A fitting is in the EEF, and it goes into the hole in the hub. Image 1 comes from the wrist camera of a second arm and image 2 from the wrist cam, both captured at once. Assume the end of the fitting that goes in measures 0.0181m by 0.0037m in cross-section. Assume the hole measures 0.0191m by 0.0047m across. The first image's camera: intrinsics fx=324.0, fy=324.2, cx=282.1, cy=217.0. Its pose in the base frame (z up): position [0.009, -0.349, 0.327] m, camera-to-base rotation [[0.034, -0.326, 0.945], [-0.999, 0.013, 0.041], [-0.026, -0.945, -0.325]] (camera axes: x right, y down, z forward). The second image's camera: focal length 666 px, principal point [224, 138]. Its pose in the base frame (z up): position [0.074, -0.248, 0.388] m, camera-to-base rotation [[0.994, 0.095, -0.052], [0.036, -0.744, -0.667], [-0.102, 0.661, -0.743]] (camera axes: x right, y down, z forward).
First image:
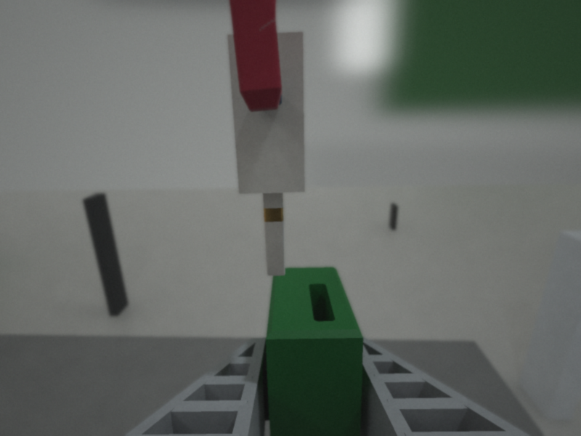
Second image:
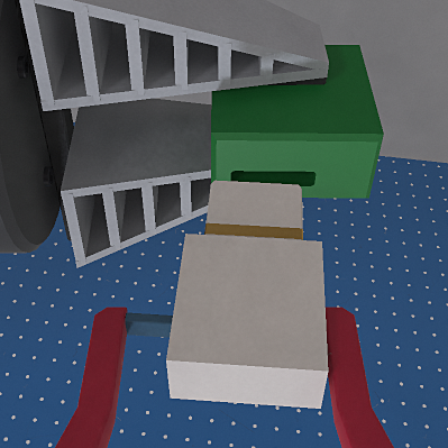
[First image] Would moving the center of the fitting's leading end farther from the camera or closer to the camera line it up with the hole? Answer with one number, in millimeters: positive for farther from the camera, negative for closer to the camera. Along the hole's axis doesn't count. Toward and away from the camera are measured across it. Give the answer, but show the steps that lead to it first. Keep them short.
The first image: tip at [276, 257], hole at [320, 300]
The second image: tip at [256, 188], hole at [273, 178]
Let g be the gap along the axis, d the offset away from the first image's camera, and s the offset to the right in the first image
s ≈ -10.1 mm
In the first image it looks 9.0 mm out along the axis: 0.89 g + 0.46 d + 0.03 s = 9.0
In the second image it looks -3.5 mm across the axis (right is positive): 0.99 d - 0.15 s = -3.5
Solving: g = 13.1 mm, d = -5.1 mm
Answer: 5.1
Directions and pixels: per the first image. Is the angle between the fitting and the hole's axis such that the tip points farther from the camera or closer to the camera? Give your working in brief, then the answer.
Tip at [276, 257]
20 mm back along its center line: [273, 168]
If it were straight, that would be at [273, 167]
The difference has a component of 0.8 px closer to the camera
At about 0.51 px/mm, that's 0.8 / 0.51 = 1.6 mm
Its back end leans asin(1.6 / 20) = 5° that way, so its tip points farther from the camera
Answer: farther
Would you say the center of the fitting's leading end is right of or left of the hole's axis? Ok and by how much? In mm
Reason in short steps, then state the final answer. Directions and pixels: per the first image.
Tip at [276, 257], hole at [320, 300]
Gap along the axis ≈ 13.1 mm
Pushed straight in, it lands at [278, 310]
Its miss has a component of 42.1 px left
Scale that way ≈ 4.18 px/mm
Offset = 42.1 / 4.18 = 10.1 mm
Answer: left, 10.1 mm
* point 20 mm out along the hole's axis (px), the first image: [320, 221]
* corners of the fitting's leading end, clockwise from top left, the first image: [270, 243], [284, 243], [284, 275], [267, 275]
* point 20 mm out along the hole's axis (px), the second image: [278, 248]
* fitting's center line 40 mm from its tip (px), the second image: [246, 372]
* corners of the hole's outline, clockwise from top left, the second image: [230, 170], [316, 171], [314, 186], [230, 185]
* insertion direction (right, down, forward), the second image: [0.00, -0.66, 0.75]
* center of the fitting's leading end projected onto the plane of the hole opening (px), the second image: [253, 144]
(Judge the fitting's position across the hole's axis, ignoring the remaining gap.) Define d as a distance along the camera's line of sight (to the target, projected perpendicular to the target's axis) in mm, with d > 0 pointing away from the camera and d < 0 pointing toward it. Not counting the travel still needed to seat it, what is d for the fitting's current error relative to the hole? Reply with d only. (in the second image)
-10.6
